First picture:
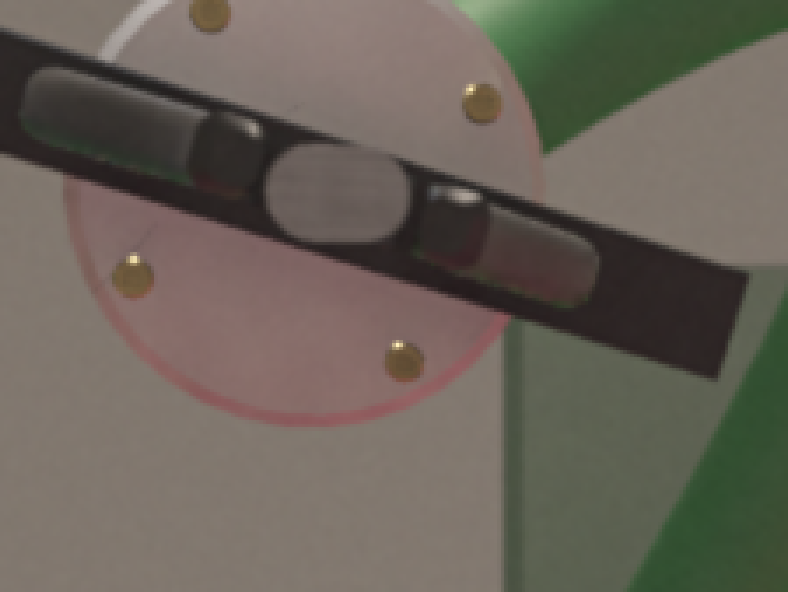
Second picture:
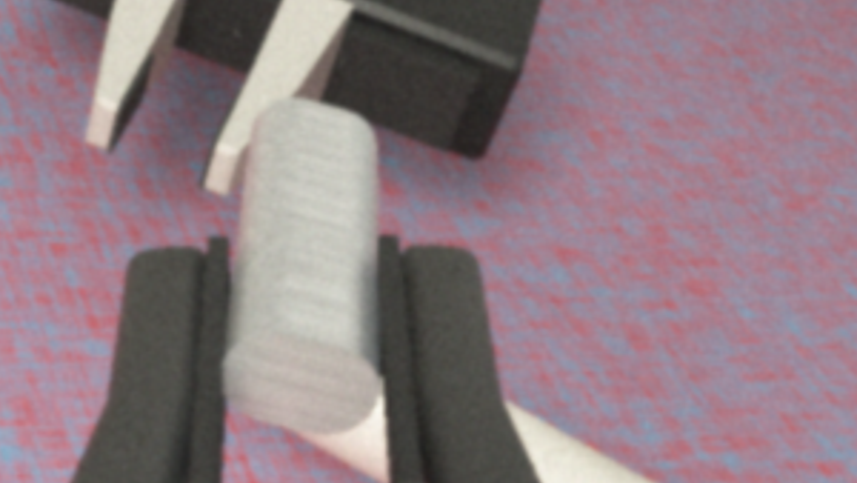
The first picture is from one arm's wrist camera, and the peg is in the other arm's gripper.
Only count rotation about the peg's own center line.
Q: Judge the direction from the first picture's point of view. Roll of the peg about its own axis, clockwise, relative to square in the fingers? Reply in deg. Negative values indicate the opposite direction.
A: -17.0
